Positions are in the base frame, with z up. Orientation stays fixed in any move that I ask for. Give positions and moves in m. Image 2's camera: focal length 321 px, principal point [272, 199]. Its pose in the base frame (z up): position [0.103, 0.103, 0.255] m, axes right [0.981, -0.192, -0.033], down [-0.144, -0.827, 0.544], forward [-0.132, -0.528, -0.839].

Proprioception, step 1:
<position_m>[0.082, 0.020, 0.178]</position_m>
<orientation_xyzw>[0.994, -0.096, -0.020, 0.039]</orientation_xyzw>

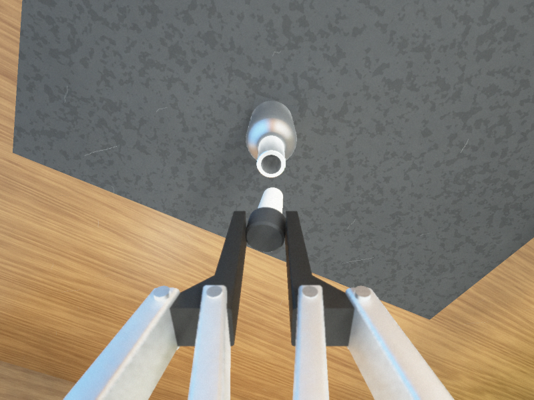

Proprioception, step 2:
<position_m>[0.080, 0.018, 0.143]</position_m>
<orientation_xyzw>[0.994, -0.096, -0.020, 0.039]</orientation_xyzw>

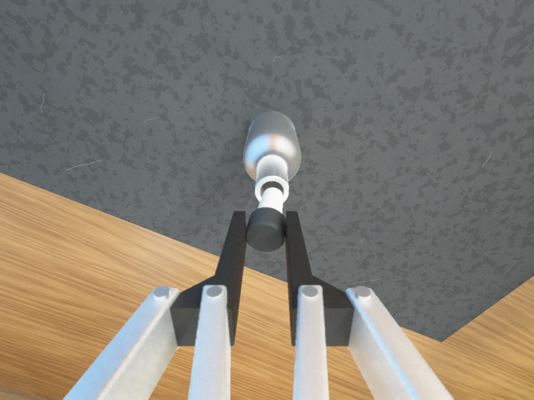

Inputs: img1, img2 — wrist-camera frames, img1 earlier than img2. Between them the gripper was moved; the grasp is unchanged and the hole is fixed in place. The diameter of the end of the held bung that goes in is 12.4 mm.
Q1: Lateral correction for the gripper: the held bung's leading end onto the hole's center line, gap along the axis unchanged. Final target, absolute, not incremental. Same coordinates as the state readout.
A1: [0.080, 0.019, 0.143]
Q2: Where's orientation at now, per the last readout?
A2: [0.994, -0.096, -0.020, 0.039]
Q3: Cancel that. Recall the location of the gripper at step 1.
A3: [0.082, 0.020, 0.178]
